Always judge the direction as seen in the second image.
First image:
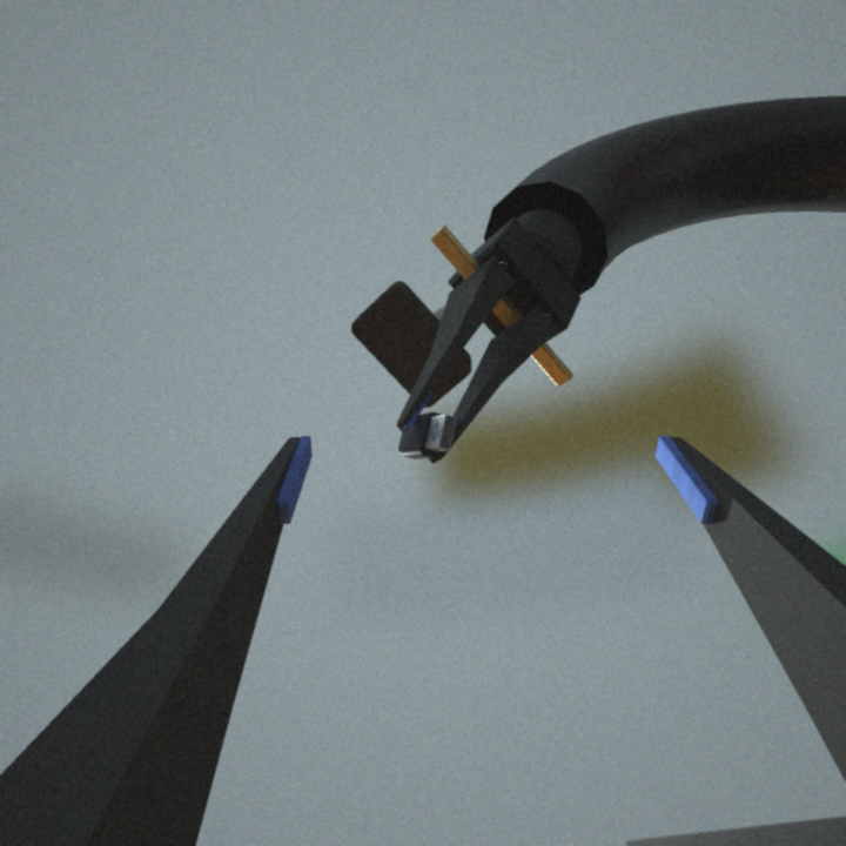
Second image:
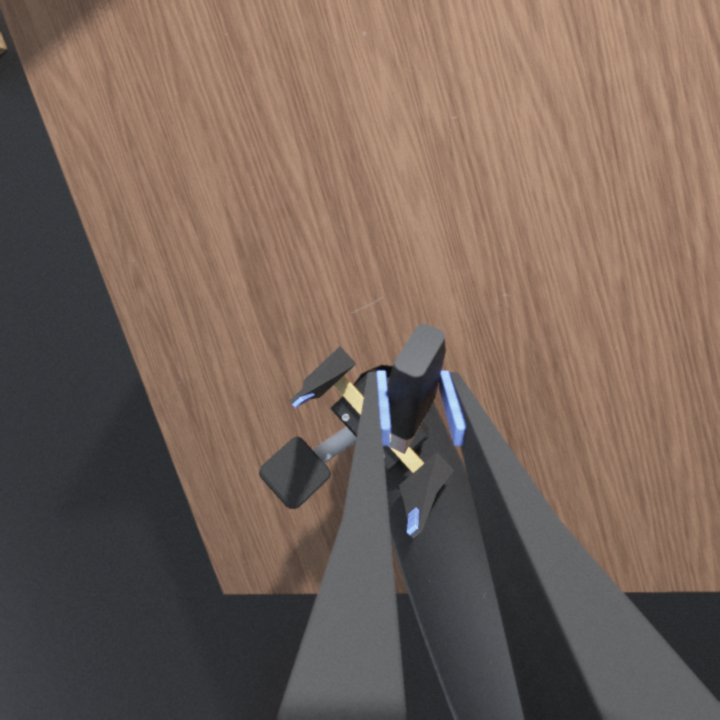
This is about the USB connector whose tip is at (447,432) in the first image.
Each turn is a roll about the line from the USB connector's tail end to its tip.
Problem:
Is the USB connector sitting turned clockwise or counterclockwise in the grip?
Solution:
Clockwise
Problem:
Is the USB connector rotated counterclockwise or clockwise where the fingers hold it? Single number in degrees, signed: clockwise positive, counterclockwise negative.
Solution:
29
